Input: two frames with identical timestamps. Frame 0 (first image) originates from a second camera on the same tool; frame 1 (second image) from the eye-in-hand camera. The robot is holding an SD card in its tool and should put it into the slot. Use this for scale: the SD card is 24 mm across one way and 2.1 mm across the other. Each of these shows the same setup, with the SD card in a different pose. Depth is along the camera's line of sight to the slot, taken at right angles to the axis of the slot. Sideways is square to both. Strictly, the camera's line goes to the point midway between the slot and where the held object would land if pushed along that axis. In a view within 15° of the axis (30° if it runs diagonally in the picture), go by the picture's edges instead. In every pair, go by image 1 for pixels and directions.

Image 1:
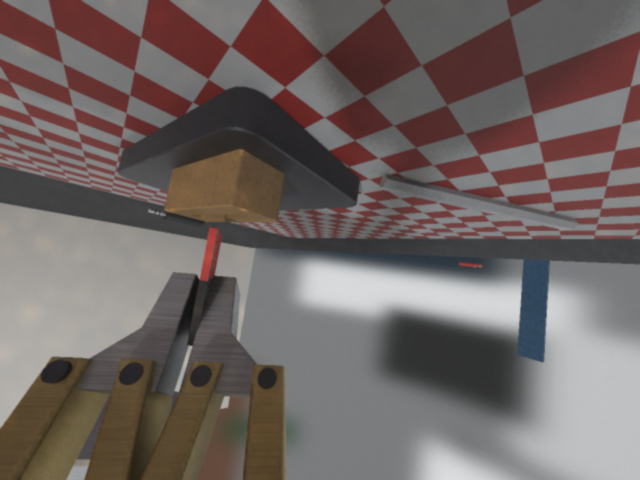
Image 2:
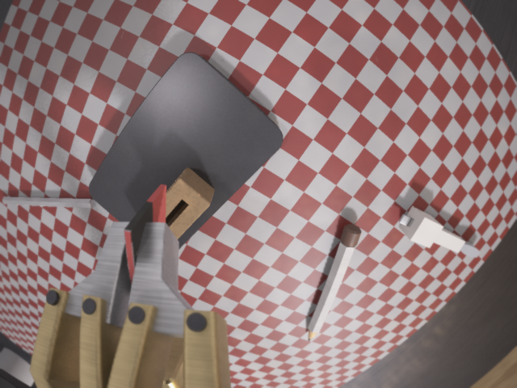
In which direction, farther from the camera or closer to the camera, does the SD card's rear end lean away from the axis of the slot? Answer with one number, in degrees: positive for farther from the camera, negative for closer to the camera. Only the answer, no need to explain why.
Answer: 0

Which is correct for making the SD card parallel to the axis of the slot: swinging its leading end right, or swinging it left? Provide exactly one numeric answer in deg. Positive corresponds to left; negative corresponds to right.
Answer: 0

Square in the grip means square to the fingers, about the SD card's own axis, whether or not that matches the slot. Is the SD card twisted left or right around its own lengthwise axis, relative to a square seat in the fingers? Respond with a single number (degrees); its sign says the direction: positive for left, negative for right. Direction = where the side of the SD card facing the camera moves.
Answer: -12

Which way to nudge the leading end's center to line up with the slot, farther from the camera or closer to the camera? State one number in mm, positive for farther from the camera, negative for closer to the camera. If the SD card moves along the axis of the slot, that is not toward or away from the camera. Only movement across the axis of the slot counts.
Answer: -6.0

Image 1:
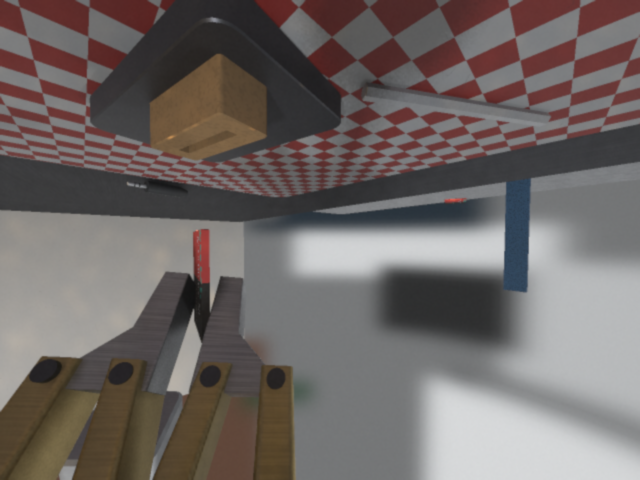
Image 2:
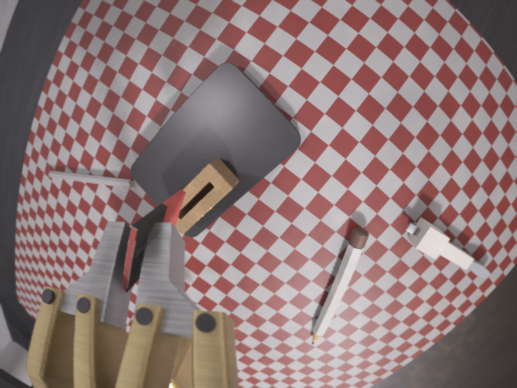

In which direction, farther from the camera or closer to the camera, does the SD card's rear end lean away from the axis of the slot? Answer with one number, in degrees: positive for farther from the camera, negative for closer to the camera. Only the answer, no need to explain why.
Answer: 0

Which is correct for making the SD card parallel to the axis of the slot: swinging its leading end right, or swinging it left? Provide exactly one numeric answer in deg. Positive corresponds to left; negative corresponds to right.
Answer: 0

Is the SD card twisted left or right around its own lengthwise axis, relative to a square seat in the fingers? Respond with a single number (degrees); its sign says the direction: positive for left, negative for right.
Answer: -25

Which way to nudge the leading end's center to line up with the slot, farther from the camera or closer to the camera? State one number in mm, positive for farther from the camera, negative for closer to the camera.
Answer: -3.1

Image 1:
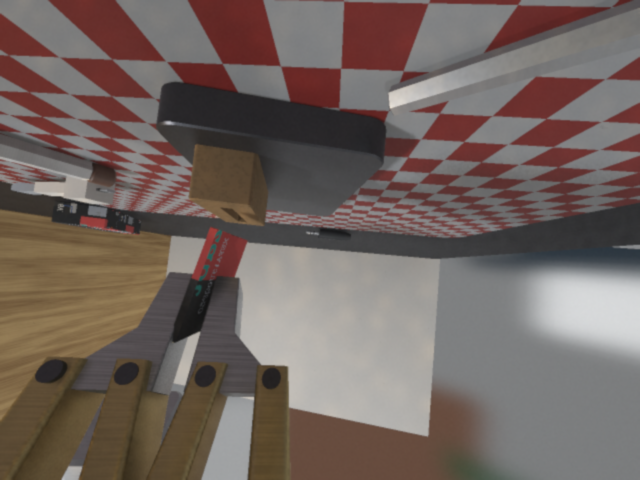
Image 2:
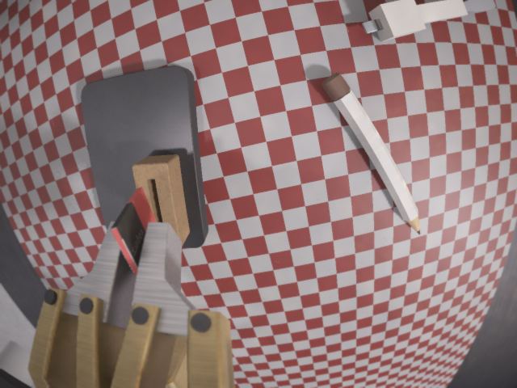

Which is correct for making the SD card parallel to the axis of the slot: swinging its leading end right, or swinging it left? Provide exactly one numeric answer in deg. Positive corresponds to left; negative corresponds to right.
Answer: 13

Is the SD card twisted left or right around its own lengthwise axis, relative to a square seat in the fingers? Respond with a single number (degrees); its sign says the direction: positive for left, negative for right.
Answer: 11

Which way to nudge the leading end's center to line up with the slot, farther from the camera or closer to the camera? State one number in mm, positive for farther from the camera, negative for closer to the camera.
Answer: -0.2

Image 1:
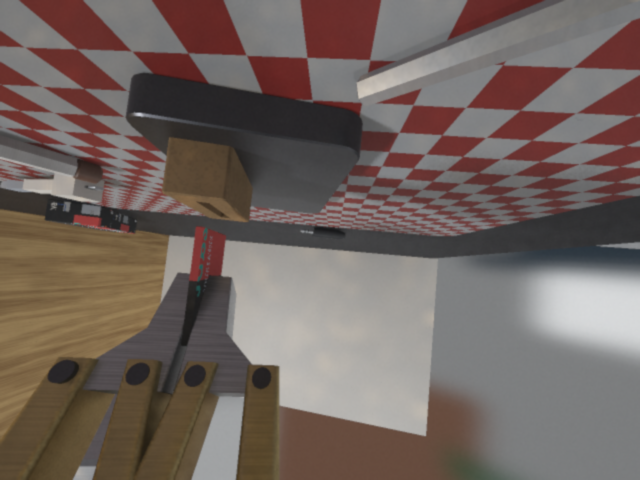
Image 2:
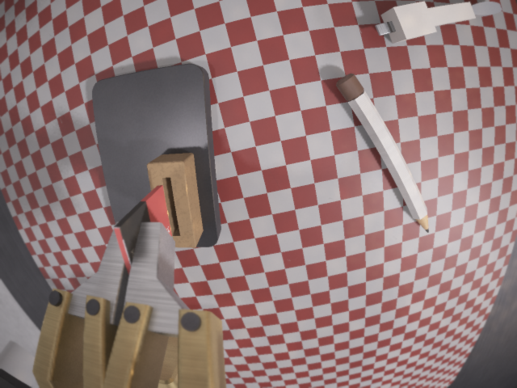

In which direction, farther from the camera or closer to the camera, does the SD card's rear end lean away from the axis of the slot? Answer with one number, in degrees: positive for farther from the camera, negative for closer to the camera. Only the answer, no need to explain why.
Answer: 0

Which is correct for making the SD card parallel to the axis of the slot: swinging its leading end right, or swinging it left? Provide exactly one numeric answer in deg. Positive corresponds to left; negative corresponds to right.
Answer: 0

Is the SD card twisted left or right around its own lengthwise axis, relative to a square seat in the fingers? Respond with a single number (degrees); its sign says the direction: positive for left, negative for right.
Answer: 0

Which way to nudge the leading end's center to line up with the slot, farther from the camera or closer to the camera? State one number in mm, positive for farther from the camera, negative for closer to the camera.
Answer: 0.0

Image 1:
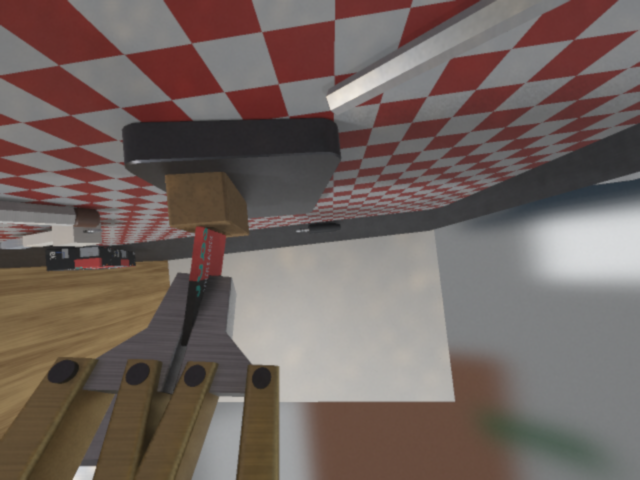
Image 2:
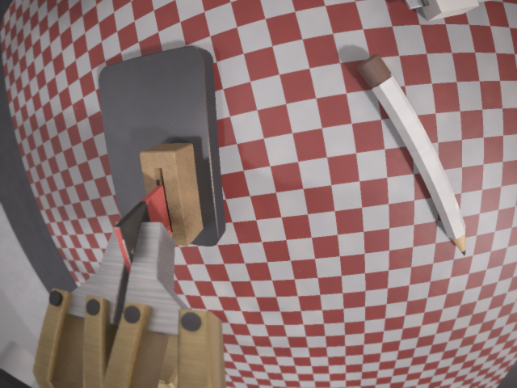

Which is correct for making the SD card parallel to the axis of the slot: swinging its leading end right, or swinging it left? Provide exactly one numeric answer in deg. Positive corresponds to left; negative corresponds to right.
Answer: 11

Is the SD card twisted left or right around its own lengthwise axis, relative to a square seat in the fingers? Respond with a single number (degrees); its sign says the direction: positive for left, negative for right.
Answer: 0

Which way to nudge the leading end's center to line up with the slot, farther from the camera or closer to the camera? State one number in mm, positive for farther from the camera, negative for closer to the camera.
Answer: 5.3

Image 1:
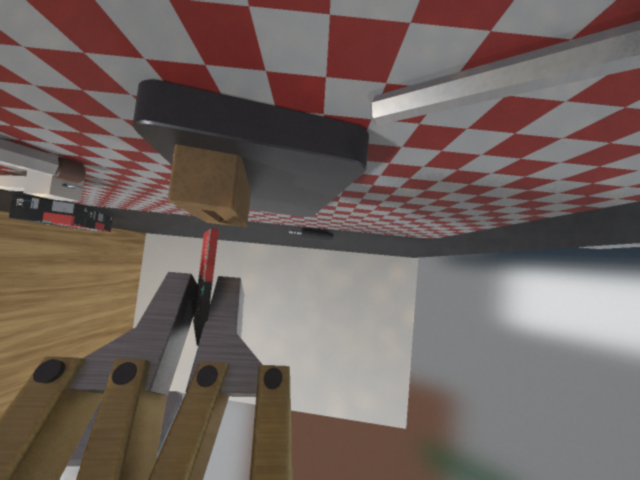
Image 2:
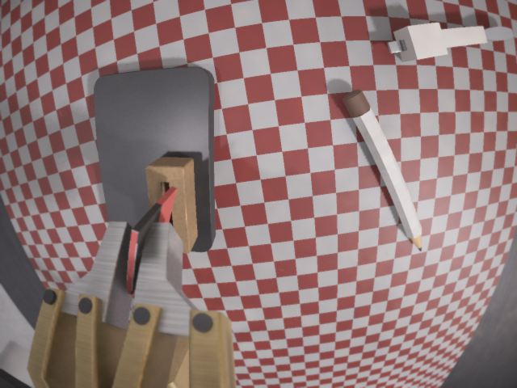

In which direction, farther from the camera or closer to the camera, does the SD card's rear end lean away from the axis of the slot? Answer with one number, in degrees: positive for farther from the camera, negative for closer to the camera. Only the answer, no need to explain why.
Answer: 0

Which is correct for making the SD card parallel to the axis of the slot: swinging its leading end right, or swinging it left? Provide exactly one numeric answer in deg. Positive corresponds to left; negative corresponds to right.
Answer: 0

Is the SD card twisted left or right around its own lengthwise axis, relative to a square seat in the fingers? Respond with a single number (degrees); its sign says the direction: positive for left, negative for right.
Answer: -22

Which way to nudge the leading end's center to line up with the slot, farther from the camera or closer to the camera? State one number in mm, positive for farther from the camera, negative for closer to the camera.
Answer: -1.5
